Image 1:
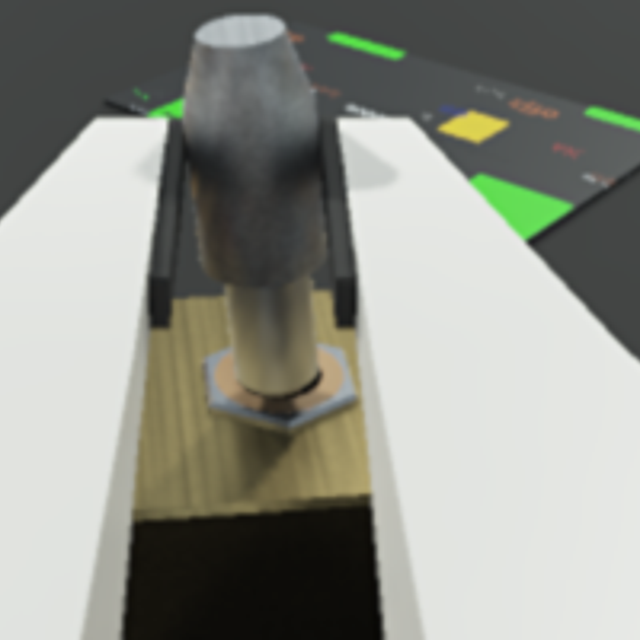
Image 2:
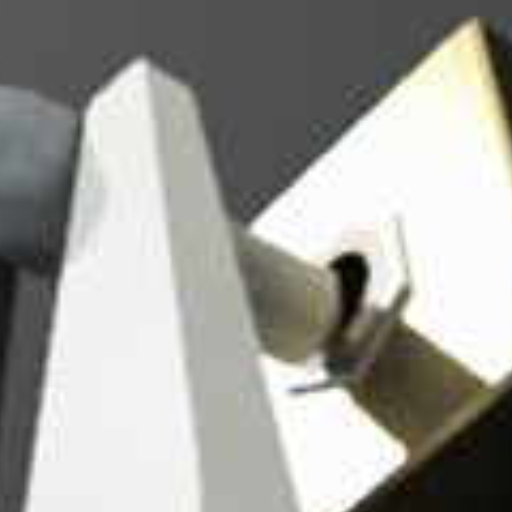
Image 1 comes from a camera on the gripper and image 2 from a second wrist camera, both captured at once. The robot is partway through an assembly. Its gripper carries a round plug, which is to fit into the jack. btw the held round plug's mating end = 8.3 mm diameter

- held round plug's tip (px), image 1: [278, 379]
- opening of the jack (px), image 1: [279, 374]
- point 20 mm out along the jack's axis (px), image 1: [280, 197]
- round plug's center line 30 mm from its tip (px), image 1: [247, 100]
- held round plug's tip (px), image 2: [319, 323]
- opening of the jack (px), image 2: [335, 298]
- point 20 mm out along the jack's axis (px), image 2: [143, 181]
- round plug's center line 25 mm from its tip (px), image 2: [52, 192]
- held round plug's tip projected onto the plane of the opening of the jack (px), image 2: [335, 333]
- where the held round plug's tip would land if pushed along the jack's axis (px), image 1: [278, 393]

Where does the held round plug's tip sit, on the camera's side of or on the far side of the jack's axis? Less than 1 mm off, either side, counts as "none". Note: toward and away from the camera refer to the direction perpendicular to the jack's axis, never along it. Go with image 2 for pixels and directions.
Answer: camera's side

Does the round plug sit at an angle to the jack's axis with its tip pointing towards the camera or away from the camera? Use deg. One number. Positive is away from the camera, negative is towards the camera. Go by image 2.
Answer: -4

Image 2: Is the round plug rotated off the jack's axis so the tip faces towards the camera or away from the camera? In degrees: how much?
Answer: towards, 4 degrees

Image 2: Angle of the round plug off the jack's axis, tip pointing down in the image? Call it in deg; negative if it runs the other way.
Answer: -4

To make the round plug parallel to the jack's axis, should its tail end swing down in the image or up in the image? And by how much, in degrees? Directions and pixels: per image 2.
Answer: up, 4 degrees

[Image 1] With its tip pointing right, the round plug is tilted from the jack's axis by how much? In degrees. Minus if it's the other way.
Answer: 6

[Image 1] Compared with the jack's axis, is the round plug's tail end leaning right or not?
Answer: no

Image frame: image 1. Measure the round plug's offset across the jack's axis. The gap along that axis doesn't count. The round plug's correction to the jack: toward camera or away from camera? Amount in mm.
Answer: Away from camera, 3.4 mm.

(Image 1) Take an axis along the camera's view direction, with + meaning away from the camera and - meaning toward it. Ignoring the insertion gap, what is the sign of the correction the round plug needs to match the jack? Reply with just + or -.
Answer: +
